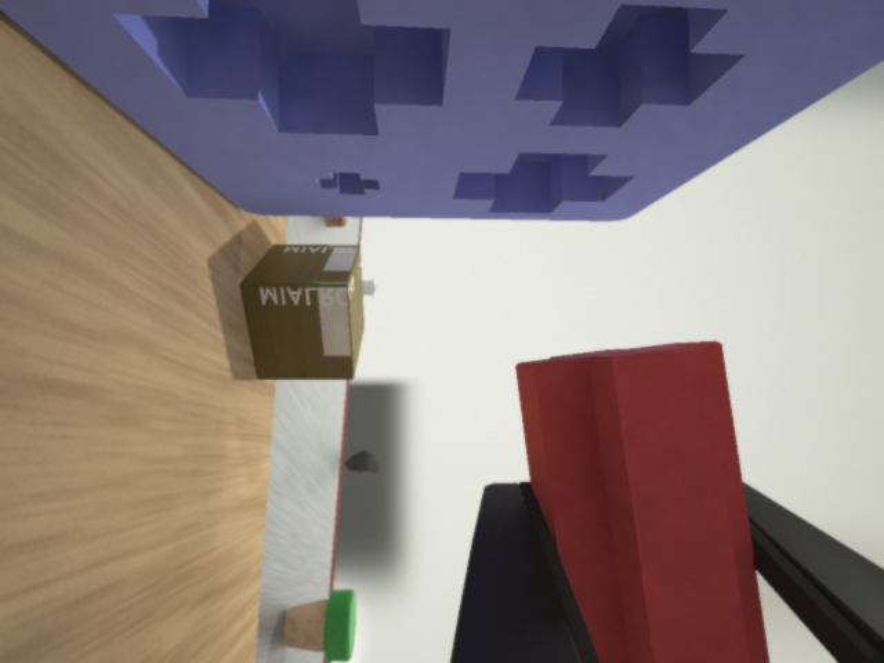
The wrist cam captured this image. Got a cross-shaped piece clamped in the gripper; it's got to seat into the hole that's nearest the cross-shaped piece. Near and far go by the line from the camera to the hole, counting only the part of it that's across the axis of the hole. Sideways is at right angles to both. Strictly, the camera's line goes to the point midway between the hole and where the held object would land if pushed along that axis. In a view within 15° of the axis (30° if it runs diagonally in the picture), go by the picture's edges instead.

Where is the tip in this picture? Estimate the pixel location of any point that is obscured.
(610, 352)

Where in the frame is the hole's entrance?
(620, 79)

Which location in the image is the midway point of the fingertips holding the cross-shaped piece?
(612, 489)

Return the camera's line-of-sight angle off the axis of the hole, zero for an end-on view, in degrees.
61°

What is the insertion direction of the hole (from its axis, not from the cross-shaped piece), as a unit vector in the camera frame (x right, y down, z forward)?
[0.00, -1.00, 0.04]

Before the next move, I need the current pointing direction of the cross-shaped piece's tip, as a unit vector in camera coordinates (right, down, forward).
[-0.12, -0.99, 0.05]

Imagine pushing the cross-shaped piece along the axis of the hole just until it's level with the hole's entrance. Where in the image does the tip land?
(606, 98)

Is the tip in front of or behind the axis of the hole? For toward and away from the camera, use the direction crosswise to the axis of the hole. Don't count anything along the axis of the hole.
behind

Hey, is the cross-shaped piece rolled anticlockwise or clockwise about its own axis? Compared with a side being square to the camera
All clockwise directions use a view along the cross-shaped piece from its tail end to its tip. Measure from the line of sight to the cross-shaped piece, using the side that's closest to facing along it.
clockwise

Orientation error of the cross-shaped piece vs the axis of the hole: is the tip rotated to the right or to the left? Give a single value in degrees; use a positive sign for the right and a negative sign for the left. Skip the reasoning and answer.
-7

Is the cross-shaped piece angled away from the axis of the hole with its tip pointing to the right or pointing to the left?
left

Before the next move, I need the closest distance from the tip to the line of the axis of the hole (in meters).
0.0060 m
